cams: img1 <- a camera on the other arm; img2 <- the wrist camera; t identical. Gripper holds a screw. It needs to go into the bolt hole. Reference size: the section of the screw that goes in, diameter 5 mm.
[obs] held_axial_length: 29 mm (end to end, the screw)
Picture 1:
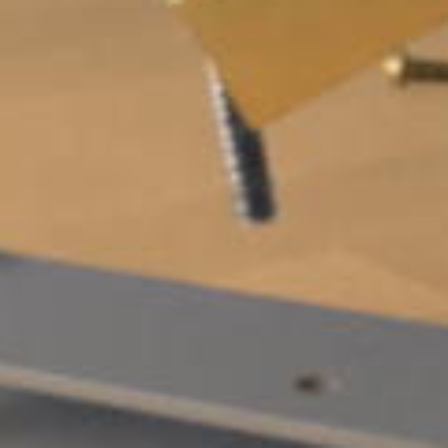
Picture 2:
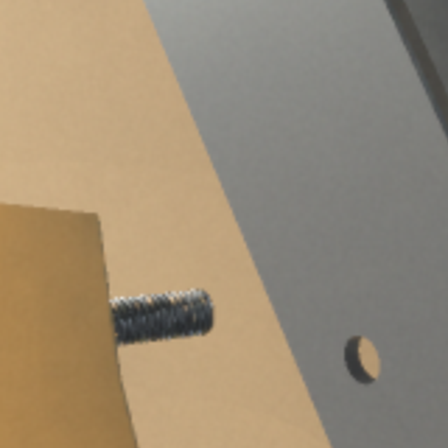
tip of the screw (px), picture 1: (258, 219)
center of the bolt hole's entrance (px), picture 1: (316, 384)
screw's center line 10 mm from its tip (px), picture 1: (243, 142)
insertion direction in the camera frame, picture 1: [-0.02, 0.97, 0.24]
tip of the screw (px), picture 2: (203, 312)
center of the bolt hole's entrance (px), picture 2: (361, 360)
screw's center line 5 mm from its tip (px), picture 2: (161, 317)
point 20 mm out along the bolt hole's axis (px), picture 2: (216, 403)
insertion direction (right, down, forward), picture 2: [0.87, -0.22, 0.45]
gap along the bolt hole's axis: 19 mm
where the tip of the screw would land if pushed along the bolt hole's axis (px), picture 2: (342, 275)
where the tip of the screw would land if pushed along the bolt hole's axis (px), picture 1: (260, 365)

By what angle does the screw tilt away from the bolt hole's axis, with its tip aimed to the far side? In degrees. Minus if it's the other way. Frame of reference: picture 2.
-6

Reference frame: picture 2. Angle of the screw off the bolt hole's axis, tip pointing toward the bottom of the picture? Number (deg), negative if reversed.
7

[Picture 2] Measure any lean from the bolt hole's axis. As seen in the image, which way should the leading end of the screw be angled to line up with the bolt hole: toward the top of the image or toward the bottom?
top
